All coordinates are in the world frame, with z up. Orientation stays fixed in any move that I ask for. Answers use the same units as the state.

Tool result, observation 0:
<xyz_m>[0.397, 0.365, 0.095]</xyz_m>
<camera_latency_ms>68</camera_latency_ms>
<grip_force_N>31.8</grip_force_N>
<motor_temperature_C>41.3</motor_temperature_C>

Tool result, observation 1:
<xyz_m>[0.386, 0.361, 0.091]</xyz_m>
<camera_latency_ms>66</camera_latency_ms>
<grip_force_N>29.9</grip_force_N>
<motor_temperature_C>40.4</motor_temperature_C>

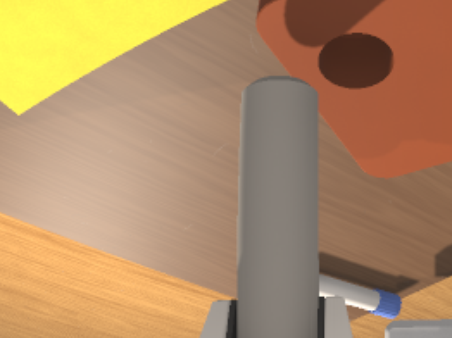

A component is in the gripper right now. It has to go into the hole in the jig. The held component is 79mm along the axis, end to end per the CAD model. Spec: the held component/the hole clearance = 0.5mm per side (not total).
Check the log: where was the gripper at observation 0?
[0.397, 0.365, 0.095]
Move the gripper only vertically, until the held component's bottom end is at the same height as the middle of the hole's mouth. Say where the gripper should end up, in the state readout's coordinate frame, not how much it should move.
[0.386, 0.361, 0.081]
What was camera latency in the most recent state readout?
66 ms
